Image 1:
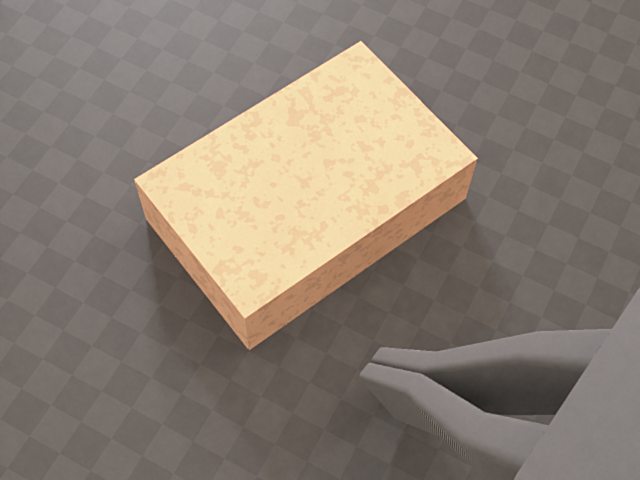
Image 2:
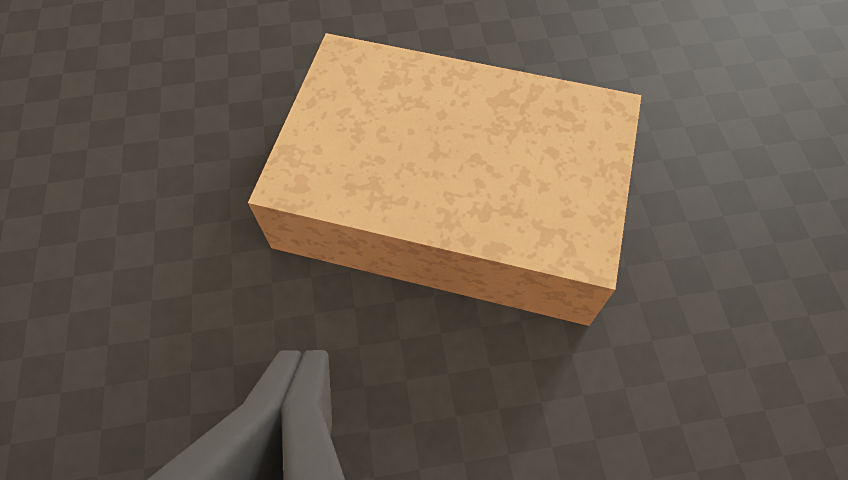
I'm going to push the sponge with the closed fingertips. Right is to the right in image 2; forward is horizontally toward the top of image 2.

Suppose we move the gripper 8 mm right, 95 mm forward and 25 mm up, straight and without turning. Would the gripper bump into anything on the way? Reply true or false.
true

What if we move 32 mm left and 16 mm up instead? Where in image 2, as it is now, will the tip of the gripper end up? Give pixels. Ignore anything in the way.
(150, 373)
